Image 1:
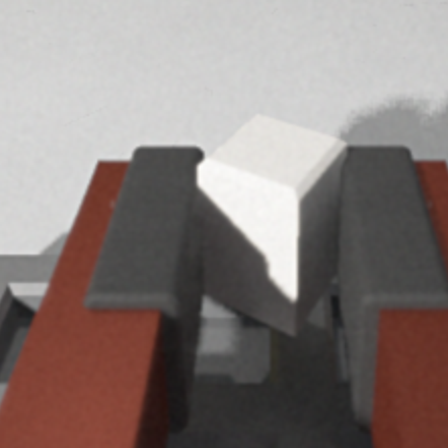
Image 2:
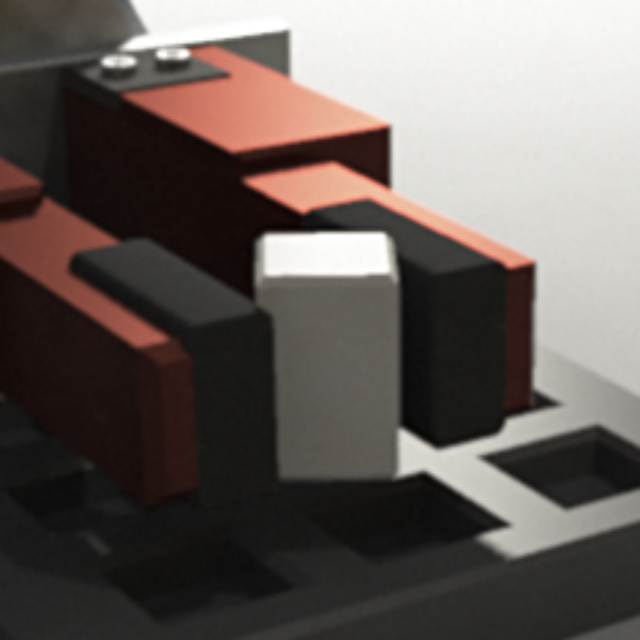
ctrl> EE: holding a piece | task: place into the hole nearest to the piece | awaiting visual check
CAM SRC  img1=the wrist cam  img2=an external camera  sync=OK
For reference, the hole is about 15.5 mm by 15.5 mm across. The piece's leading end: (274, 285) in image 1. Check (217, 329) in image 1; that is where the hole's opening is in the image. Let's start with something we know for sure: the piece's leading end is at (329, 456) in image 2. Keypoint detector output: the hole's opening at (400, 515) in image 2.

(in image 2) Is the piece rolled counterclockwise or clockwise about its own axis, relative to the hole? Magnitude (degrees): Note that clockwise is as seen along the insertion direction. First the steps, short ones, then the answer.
Across its leading end, its midline runs from (272, 457) to (387, 454)
Matched to the hole, that would run from (279, 469) to (378, 443)
So it's rolled about 30° clockwise
=> Clockwise, 30°
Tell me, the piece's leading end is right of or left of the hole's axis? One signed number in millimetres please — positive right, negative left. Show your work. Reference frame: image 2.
Leading end at (329, 456), hole at (400, 515)
Gap along the axis ≈ 9.0 mm
Pushed straight in, it lands at (331, 532)
Its miss has a component of 69.6 px left
Scale that way ≈ 9.2 px/mm
Offset = 69.6 / 9.2 = 7.6 mm
=> -7.6
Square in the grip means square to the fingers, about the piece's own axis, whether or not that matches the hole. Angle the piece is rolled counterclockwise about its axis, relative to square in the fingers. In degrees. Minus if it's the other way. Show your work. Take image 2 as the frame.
Across its leading end, its midline runs from (272, 457) to (387, 454)
Square in the fingers, that would run from (279, 469) to (378, 443)
So it's rolled about 30° clockwise
=> -30
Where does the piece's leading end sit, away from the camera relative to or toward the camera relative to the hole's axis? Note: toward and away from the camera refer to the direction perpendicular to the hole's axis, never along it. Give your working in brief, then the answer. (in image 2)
Image 2: leading end at (329, 456), hole at (400, 515)
Image 1: leading end at (274, 285), hole at (217, 329)
Let g be the gap along the axis, d the offset away from image 2's camera, and s the offset to the right in image 2
s ≈ -7.6 mm
In image 2 it looks 6.4 mm out along the axis: 0.9 g + 0.43 d + 0.01 s = 6.4
In image 1 it looks 5.0 mm out along the axis: 0.68 g - 0.58 d + 0.45 s = 5.0
Solving: g = 9.1 mm, d = -3.9 mm
=> Toward
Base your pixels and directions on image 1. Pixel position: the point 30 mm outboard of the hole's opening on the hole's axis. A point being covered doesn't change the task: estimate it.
(209, 156)
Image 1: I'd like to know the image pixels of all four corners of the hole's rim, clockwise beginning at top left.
(171, 289), (270, 289), (269, 376), (155, 376)
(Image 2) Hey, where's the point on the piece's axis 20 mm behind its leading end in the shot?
(326, 278)
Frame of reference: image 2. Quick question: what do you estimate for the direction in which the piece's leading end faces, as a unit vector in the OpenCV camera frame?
[-0.02, 0.91, 0.42]
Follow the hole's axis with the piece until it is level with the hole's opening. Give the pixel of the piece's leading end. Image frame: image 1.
(274, 333)
